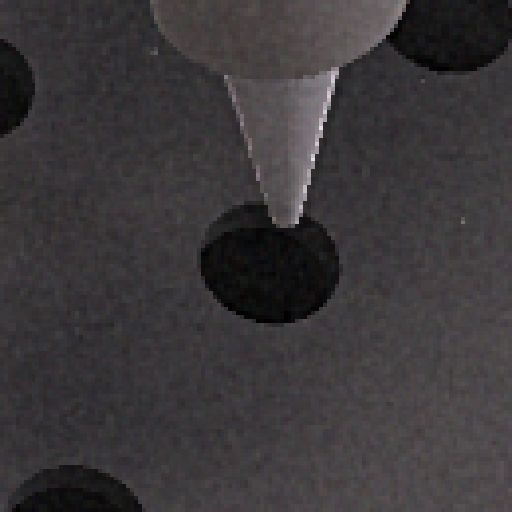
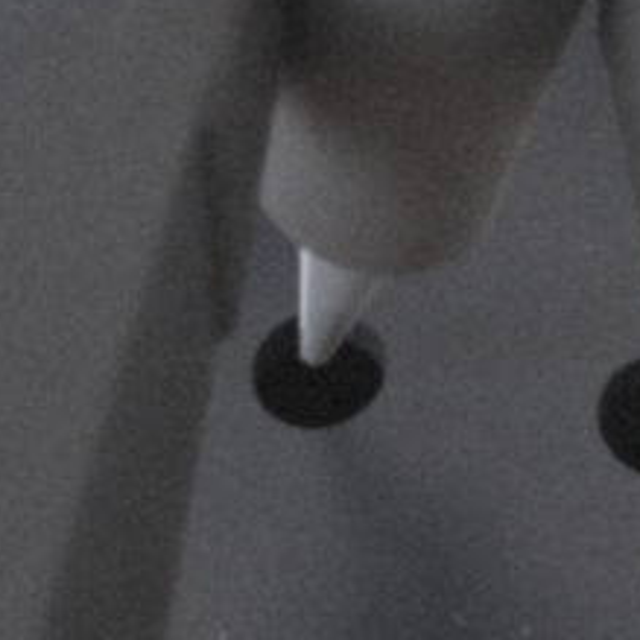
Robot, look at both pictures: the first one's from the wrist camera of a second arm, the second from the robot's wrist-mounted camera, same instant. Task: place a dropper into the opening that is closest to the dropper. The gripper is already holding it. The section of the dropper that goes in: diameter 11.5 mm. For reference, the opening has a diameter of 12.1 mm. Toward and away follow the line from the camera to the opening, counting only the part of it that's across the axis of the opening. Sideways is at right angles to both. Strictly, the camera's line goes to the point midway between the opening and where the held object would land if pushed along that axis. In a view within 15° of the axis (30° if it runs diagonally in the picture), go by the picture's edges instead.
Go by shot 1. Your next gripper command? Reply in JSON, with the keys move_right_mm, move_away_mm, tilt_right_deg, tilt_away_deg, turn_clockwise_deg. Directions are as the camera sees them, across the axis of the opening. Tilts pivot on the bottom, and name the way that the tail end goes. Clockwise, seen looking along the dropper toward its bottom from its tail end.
{"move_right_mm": 0.0, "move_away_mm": -1.8, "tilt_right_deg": 13, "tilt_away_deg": -5, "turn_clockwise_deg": 0}
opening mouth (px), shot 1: (269, 262)
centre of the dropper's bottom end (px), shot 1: (285, 217)
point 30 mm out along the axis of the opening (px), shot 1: (338, 73)
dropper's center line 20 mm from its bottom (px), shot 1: (280, 59)
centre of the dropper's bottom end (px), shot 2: (315, 353)
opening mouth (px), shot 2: (319, 367)
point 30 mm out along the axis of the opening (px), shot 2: (294, 144)
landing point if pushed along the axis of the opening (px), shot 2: (318, 385)
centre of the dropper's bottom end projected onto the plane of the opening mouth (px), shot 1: (275, 245)

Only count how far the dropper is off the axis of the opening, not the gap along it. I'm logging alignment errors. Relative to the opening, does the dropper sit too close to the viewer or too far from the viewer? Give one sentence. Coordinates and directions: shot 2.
It sits too close to the viewer.

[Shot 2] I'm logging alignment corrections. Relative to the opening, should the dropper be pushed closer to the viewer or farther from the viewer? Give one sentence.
It should be pushed farther from the viewer.
